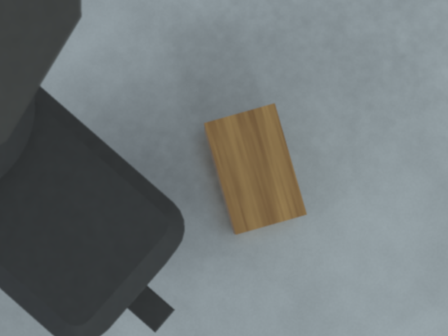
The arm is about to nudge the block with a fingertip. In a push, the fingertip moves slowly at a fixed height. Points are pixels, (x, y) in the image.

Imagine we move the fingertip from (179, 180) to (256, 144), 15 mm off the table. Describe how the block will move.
It slides, and turns clockwise by about 50° (seen from above).

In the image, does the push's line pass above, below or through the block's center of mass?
Above it

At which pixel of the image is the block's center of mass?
(253, 171)
